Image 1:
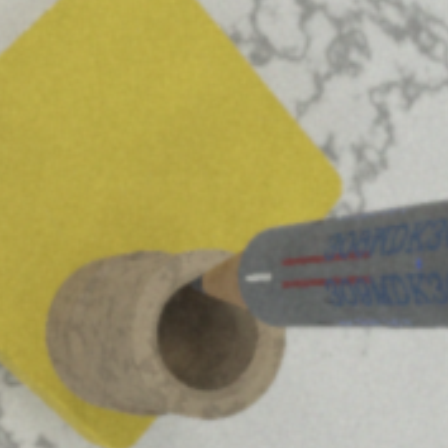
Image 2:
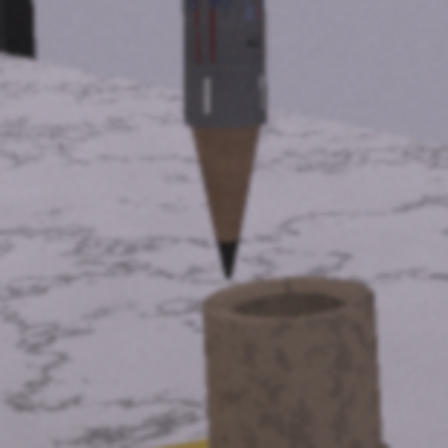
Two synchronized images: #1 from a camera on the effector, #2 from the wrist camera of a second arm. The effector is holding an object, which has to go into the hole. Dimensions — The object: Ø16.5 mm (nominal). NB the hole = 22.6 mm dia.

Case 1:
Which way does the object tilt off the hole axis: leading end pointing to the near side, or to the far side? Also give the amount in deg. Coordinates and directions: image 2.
3 deg to the near side

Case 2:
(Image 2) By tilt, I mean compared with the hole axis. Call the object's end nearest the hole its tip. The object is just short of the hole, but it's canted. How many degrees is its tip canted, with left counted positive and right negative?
+2°

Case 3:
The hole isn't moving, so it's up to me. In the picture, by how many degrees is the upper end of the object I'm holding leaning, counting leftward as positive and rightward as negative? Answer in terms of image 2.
-2°
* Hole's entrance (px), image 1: (212, 334)
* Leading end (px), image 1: (194, 283)
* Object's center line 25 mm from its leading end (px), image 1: (265, 278)
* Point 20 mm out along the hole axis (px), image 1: (261, 335)
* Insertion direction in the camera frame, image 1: [-0.46, -0.02, 0.89]
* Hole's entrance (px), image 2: (288, 298)
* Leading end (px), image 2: (228, 277)
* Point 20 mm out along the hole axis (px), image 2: (283, 195)
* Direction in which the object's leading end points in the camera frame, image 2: [0.02, 0.99, -0.10]
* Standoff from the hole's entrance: 4.9 mm
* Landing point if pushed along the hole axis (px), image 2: (229, 303)
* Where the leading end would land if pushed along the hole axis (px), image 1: (183, 284)

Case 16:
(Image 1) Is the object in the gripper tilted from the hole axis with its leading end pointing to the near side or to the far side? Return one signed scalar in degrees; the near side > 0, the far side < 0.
3

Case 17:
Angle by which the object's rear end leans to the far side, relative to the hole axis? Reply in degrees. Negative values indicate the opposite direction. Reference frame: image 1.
3
